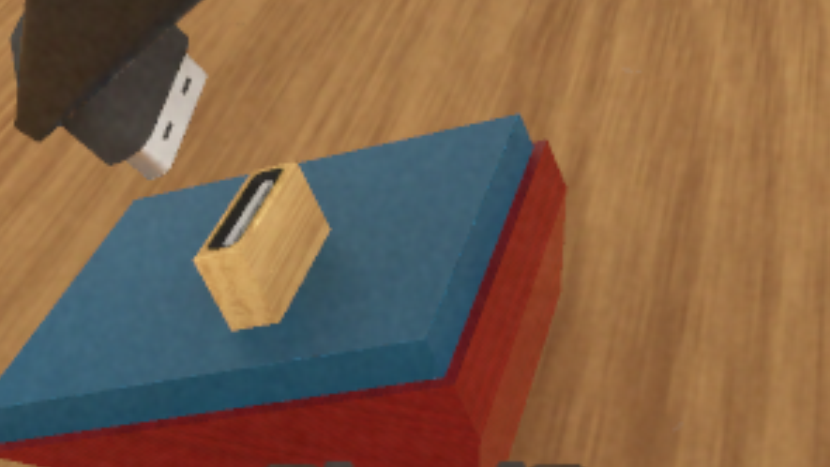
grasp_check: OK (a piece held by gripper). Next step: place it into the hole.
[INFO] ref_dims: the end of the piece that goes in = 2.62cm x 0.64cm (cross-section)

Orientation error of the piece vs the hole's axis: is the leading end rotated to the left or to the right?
Right

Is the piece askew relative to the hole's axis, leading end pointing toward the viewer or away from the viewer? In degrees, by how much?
6° away

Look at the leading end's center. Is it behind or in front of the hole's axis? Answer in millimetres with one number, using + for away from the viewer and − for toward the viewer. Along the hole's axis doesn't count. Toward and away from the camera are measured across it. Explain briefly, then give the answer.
Leading end at [178, 125], hole at [246, 208]
Gap along the axis ≈ 18.9 mm
Pushed straight in, it lands at [222, 208]
Its miss has a component of 11.1 px away from the viewer
Scale that way ≈ 2.08 px/mm
Offset = 11.1 / 2.08 = 5.3 mm
Answer: 5.3

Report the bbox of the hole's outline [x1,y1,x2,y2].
[209, 169, 280, 249]

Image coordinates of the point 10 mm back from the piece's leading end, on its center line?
[141, 92]

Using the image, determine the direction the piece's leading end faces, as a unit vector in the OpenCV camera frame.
[0.60, 0.60, 0.53]

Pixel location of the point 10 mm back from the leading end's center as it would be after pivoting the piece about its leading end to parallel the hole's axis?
[154, 80]
